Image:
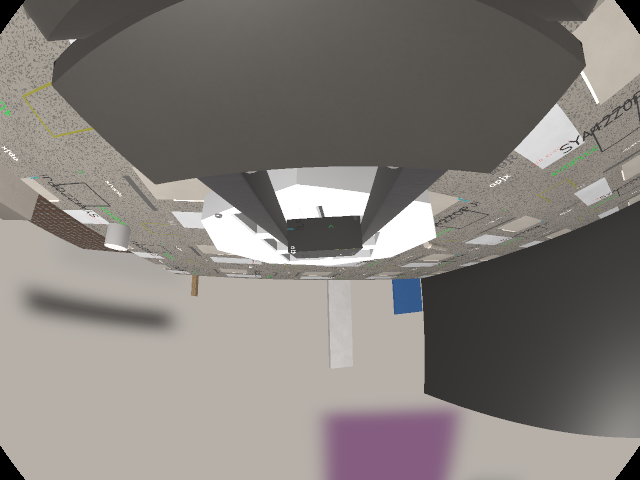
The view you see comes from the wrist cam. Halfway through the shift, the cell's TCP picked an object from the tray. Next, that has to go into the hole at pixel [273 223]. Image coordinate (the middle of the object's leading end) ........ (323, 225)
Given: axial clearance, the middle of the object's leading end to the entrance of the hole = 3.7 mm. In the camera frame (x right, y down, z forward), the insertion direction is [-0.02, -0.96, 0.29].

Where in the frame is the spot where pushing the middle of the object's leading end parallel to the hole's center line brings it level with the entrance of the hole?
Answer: (323, 220)

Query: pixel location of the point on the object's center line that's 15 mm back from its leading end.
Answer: (325, 245)

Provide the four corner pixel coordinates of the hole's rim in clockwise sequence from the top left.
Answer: (232, 214), (297, 208), (309, 231), (256, 235)

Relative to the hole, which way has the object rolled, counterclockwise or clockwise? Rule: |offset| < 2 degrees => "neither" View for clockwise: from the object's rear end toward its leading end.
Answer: clockwise

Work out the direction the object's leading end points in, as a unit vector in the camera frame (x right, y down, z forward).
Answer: [-0.06, -0.98, 0.17]

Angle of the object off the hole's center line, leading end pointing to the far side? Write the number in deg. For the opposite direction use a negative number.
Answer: -7

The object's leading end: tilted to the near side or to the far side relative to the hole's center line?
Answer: near side

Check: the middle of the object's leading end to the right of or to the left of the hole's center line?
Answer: right

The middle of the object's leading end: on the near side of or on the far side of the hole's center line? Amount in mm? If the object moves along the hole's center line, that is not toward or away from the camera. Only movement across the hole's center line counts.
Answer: 7 mm to the near side

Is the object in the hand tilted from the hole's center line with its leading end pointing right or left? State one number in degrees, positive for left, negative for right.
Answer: 2

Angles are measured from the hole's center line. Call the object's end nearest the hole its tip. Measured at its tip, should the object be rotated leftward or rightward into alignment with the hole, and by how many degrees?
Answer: Rightward, 2°
